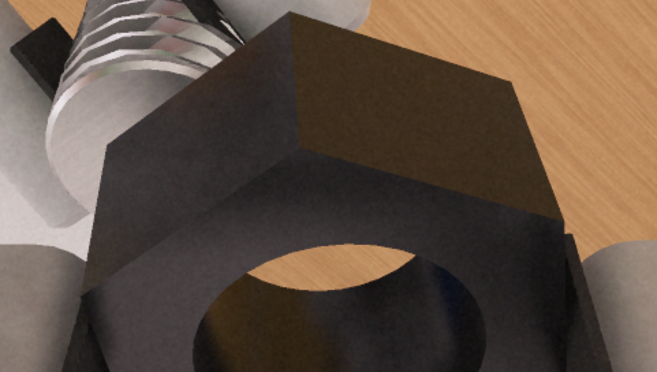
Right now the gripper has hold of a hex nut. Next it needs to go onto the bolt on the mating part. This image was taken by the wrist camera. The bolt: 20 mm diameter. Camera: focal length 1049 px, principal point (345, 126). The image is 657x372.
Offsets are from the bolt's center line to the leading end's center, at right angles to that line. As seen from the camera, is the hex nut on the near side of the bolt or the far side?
near
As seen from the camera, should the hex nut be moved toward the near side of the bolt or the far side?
far
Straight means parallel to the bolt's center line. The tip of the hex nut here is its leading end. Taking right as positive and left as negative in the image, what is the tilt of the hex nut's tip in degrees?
-2.6°
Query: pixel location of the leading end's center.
(325, 200)
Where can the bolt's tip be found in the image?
(154, 155)
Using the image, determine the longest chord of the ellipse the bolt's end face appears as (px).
207
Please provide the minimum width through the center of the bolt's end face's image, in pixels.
161
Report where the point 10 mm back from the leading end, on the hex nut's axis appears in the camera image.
(333, 284)
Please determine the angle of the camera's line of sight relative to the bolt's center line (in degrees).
38.0
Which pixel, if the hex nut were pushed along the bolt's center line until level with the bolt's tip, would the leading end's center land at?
(323, 151)
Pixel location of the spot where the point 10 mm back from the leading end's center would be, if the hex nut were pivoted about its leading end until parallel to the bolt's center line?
(327, 285)
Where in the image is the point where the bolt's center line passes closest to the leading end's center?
(145, 205)
